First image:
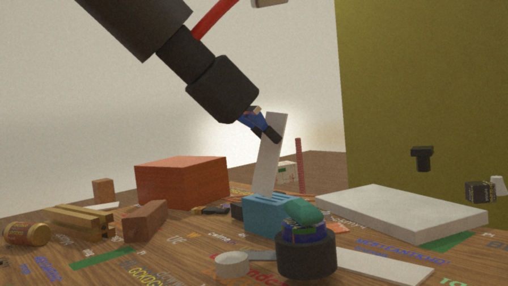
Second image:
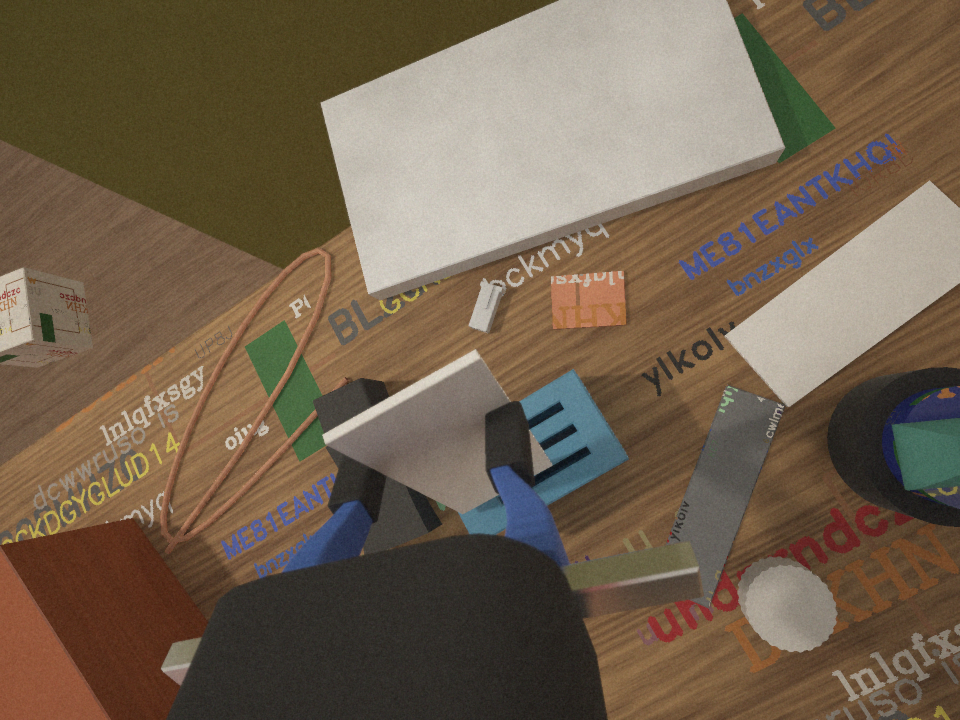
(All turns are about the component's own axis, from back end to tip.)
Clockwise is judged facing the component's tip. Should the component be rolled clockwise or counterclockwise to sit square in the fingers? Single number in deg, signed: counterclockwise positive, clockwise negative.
+15.8
